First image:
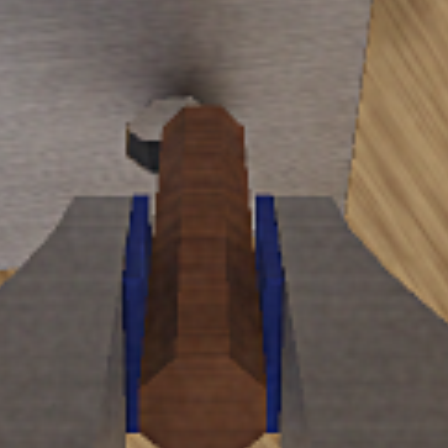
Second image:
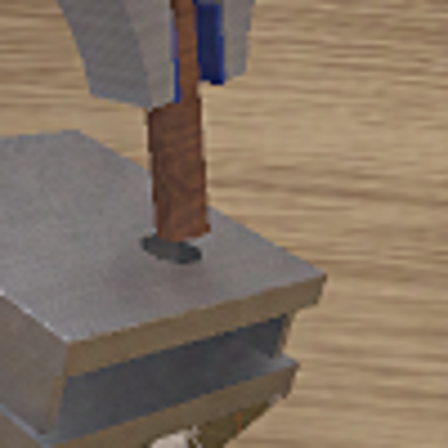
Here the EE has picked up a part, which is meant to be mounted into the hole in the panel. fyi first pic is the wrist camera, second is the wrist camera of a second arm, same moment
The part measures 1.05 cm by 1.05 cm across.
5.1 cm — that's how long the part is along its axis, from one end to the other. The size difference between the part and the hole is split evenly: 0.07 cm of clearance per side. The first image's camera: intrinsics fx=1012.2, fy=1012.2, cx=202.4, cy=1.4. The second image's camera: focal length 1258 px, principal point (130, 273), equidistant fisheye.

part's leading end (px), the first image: (202, 141)
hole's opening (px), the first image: (172, 136)
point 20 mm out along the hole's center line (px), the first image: (204, 240)
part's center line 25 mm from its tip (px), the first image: (202, 244)
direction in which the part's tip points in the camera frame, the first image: [0.00, -0.31, 0.95]
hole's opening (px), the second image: (170, 248)
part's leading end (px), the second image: (182, 230)
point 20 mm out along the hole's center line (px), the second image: (194, 154)
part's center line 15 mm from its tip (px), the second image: (177, 158)
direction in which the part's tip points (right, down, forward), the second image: [0.09, 0.90, 0.42]
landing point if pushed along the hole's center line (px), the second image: (179, 244)
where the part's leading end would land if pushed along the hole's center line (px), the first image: (198, 127)
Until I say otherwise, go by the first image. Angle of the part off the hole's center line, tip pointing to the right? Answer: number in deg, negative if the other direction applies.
8.6
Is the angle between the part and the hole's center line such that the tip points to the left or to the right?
right
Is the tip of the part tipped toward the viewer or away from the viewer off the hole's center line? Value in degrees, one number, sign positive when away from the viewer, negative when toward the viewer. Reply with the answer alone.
15.4
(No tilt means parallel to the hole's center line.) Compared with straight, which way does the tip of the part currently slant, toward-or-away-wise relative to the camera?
Away from the camera
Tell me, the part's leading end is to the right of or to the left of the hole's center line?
right
